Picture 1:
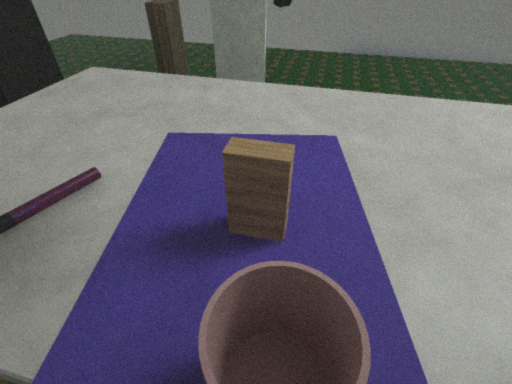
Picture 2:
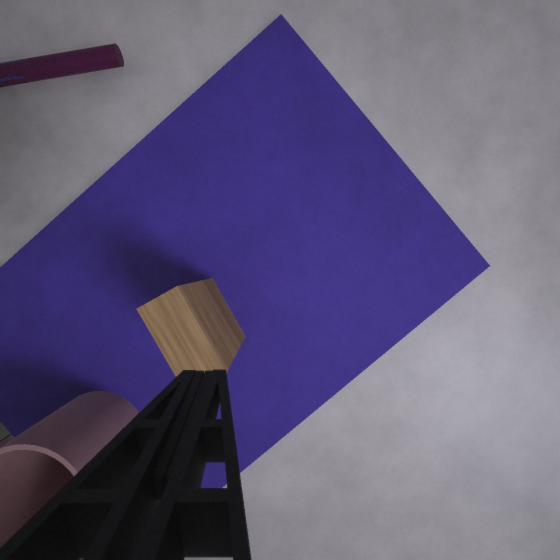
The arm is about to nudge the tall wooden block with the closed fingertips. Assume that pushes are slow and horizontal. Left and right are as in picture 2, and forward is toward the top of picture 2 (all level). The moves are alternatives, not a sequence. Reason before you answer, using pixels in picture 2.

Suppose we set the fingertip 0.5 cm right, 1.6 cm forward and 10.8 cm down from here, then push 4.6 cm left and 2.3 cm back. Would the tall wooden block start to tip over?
Center of mass: (201, 325)
Path: (255, 291) to (179, 329)
The push is 9.0 cm up, and the edge of the base is 1.4 cm past the center of mass.
Tipping takes table friction over about 0.2, and most tables have more.
Answer: Yes

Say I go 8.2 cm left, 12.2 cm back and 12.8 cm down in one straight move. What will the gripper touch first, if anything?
Path of the gripper's tip: (205, 378) to (130, 491)
Height above the table: 19.7 cm to 7.0 cm
Nothing is in the way.
Answer: Nothing
